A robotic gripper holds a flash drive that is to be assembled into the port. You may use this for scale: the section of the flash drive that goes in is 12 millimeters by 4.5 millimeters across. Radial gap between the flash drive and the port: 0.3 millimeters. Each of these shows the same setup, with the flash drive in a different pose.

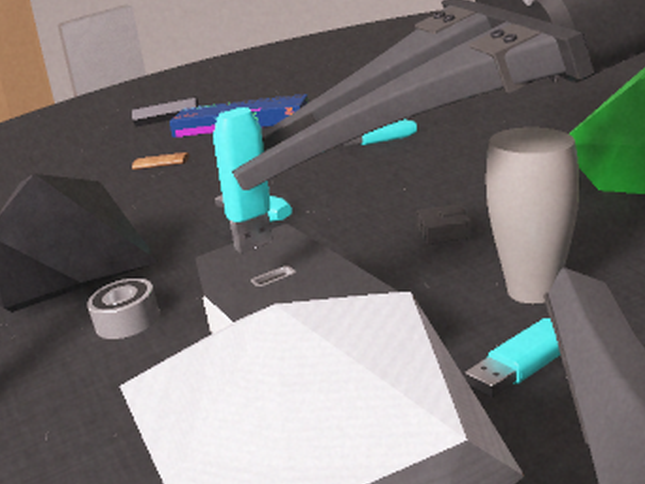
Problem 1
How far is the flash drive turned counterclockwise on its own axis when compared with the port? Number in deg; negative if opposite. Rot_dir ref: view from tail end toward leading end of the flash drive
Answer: 1
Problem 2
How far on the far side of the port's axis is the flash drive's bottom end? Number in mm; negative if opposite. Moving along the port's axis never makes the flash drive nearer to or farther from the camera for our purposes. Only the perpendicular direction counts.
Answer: -1.9
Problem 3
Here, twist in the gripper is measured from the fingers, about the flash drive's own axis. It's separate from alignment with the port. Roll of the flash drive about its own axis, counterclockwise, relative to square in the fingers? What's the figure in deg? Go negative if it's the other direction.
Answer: 15
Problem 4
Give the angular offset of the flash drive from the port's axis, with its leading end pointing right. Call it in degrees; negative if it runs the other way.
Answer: -2
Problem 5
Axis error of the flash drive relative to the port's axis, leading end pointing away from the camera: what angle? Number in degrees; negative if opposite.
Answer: 4
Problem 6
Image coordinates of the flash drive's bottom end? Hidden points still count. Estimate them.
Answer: [253, 245]

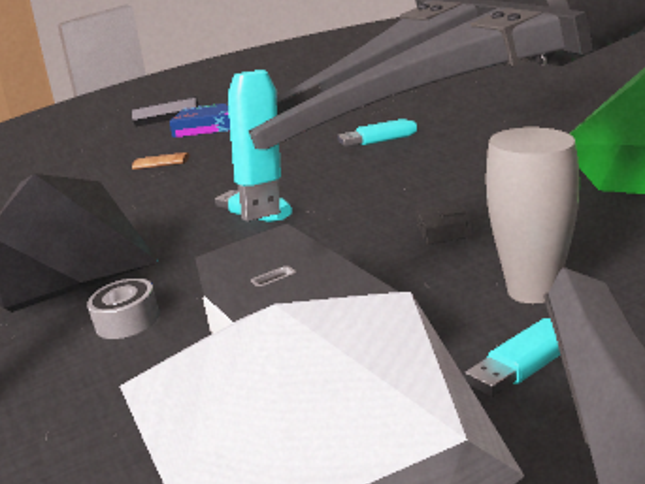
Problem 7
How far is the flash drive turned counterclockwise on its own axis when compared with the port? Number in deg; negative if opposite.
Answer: 1
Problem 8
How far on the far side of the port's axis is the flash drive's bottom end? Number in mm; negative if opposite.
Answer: -4.3
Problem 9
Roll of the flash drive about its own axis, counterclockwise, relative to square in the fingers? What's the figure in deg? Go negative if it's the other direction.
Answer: 2
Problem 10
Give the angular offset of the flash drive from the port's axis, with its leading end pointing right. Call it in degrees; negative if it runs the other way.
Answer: -5
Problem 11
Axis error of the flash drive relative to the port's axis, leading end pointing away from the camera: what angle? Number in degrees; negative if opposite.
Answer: -4
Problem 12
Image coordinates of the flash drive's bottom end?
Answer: [261, 216]

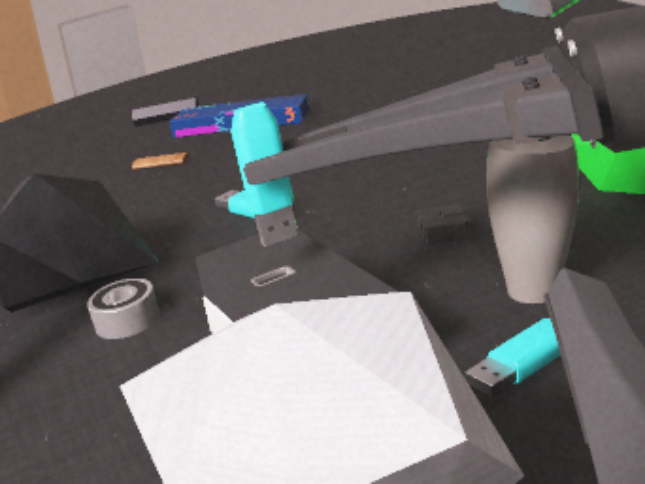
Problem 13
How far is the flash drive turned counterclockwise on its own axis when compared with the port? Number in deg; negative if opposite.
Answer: -8
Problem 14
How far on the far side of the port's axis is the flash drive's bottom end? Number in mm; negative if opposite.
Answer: 1.9
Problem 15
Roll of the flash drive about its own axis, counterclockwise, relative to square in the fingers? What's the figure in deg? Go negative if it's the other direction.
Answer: 30
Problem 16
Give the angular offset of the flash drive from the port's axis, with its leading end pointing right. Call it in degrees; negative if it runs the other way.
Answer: 3
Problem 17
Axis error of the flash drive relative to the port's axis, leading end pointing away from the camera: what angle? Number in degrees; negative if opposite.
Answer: -2
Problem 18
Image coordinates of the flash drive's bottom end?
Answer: [280, 239]

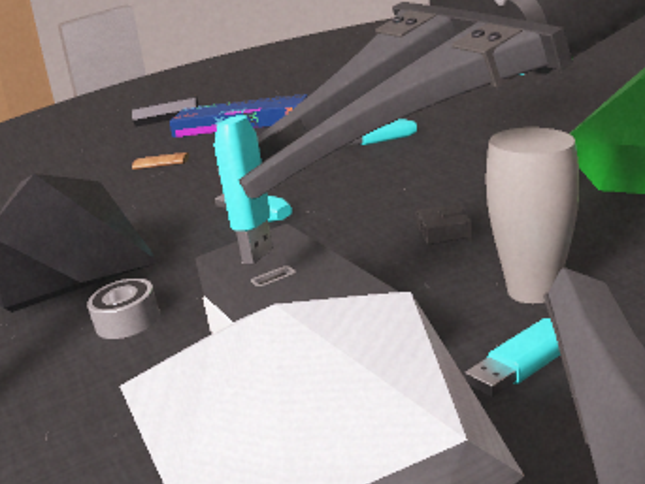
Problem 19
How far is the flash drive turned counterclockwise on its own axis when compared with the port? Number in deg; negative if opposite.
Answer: 31
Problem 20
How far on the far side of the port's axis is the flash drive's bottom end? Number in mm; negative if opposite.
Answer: -5.2
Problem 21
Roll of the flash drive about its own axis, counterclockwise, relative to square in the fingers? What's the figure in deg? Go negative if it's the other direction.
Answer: 31
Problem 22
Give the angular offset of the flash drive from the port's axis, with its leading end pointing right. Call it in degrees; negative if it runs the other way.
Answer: 0
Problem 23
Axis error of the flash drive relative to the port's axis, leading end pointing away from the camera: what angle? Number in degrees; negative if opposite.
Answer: -2
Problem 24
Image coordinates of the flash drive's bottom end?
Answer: [258, 256]

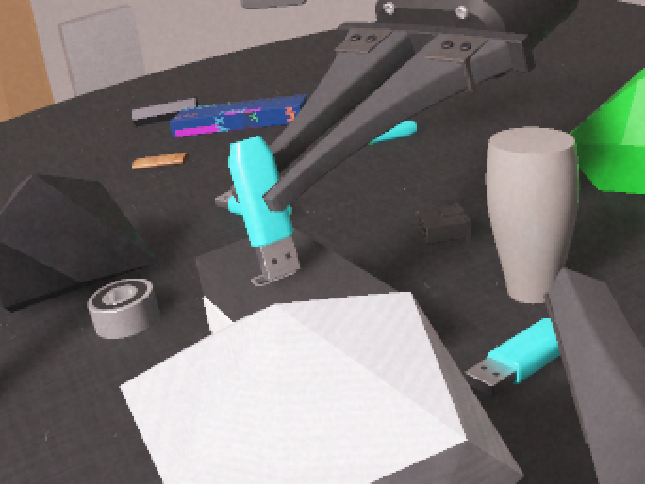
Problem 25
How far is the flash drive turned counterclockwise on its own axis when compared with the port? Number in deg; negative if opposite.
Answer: 4
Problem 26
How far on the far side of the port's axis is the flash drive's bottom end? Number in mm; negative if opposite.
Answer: -3.8
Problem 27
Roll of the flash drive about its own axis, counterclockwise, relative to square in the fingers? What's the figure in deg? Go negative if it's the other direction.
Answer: -13
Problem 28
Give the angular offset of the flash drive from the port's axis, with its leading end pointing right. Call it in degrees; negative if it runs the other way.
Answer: 5
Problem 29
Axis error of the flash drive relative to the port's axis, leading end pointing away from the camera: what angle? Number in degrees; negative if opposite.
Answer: -15
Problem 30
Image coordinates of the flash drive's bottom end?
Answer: [282, 274]
